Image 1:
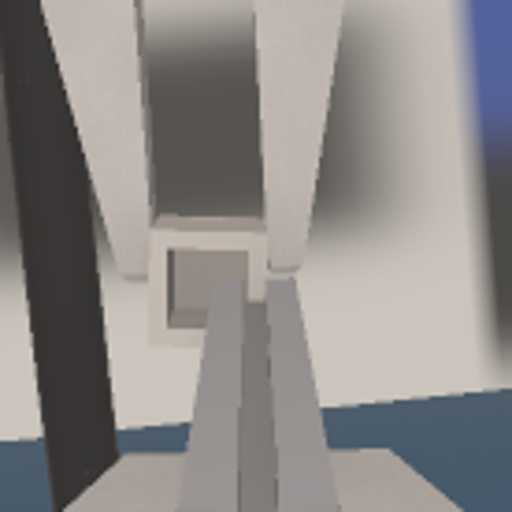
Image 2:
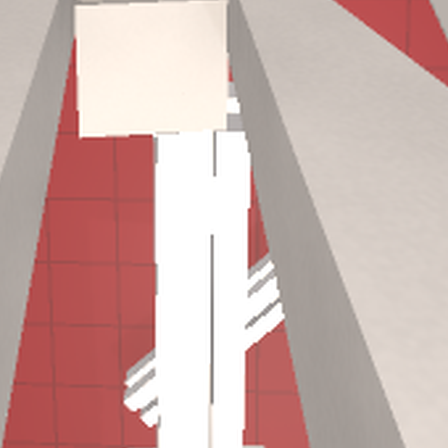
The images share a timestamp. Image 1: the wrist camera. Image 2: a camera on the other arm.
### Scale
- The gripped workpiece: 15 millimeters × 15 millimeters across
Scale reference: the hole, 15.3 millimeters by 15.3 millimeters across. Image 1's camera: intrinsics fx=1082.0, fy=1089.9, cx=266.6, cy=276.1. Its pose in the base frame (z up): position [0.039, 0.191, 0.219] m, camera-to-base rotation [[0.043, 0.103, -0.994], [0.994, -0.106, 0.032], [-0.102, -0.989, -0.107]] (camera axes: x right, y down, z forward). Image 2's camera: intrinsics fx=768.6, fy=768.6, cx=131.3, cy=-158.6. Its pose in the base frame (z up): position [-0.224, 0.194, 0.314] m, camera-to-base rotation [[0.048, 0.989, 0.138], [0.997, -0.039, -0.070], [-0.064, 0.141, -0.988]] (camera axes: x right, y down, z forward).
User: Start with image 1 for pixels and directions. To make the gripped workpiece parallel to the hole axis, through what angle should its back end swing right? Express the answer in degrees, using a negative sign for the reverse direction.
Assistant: 0

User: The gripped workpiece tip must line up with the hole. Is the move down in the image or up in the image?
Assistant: up

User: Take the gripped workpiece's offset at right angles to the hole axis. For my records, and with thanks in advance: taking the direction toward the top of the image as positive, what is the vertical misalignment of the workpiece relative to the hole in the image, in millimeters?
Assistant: -4.3 mm

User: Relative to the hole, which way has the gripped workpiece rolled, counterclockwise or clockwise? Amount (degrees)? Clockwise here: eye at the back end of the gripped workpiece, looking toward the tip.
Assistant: 2 degrees counterclockwise

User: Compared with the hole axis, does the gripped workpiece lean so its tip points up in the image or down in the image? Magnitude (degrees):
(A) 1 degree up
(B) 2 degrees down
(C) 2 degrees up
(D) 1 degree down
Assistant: C

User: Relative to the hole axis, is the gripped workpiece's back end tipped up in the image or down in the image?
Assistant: down
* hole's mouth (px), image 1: [207, 289]
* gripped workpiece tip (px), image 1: [255, 317]
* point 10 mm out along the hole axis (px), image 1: [205, 300]
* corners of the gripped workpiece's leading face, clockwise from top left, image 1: [213, 278], [295, 277], [296, 356], [216, 357]
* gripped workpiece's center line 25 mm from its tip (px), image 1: [255, 355]
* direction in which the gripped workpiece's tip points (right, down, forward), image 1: [-0.01, -0.21, 0.98]
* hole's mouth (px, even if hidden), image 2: [147, 94]
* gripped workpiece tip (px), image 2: [198, 106]
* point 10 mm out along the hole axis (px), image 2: [148, 149]
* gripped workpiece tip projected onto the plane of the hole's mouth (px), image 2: [198, 79]
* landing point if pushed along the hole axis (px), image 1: [255, 312]
